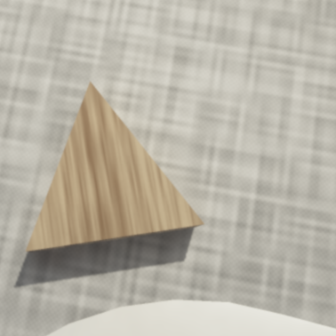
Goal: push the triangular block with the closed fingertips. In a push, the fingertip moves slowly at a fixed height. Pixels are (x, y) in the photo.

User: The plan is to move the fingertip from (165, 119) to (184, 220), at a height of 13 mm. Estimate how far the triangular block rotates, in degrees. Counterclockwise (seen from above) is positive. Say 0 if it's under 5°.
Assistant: -16
